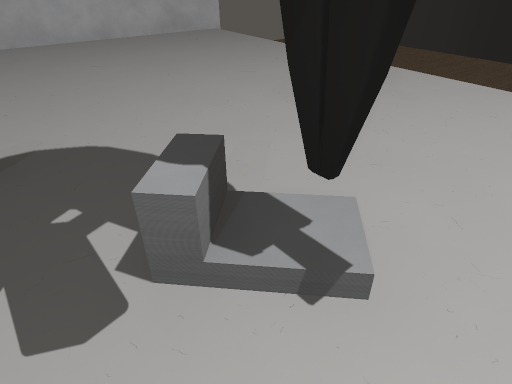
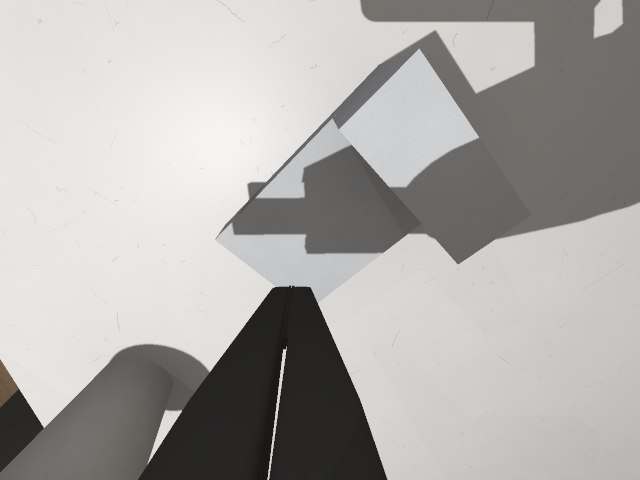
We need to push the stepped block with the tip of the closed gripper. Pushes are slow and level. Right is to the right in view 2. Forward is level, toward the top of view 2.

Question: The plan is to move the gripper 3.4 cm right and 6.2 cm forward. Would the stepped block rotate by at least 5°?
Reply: Yes

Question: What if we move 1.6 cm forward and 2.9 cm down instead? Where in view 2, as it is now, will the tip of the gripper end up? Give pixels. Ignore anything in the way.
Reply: (295, 217)

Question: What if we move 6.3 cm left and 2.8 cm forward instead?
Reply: (90, 221)
